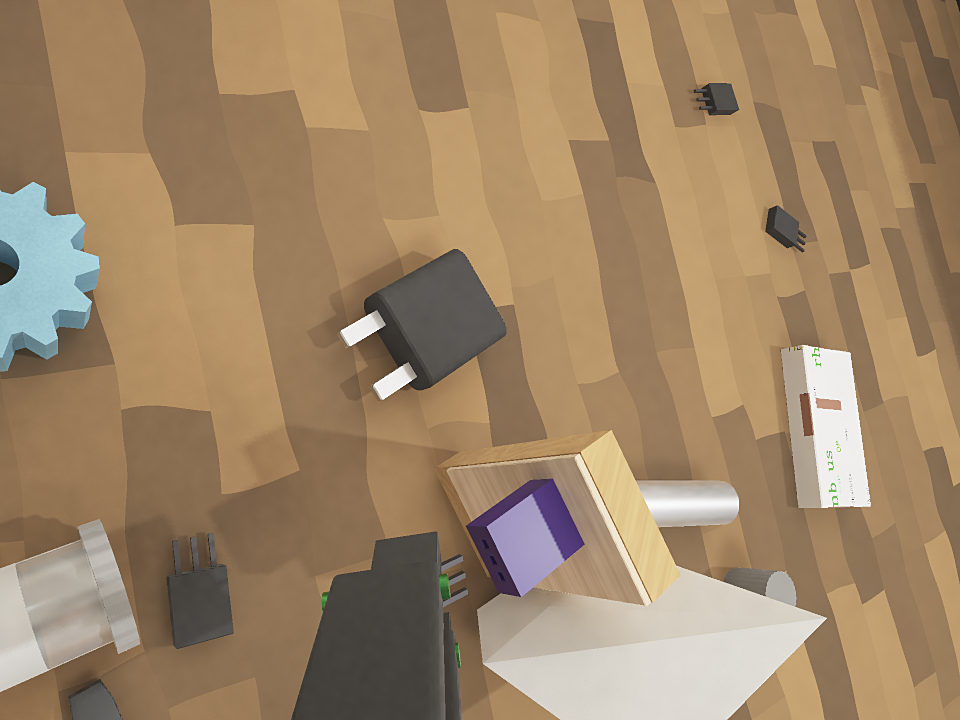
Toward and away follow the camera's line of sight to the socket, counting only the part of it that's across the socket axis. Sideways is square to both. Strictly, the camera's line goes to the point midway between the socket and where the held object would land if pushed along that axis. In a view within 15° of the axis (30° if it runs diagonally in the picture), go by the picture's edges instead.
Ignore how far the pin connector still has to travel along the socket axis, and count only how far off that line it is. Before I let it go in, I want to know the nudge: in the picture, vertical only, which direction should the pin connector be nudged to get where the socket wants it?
Down
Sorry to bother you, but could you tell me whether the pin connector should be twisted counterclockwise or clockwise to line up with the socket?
Counterclockwise
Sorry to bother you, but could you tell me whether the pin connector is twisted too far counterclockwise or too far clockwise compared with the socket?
Clockwise
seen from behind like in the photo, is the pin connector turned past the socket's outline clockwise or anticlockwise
clockwise
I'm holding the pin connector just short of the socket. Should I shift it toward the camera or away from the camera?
I should shift it toward the camera.
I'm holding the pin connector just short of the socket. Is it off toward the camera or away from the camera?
It's off away from the camera.
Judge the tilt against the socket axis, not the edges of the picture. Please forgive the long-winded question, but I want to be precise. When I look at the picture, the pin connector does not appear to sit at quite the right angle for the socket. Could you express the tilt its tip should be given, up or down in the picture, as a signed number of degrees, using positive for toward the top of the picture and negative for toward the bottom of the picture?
+9°
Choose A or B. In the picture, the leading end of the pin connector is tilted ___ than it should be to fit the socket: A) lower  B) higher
A
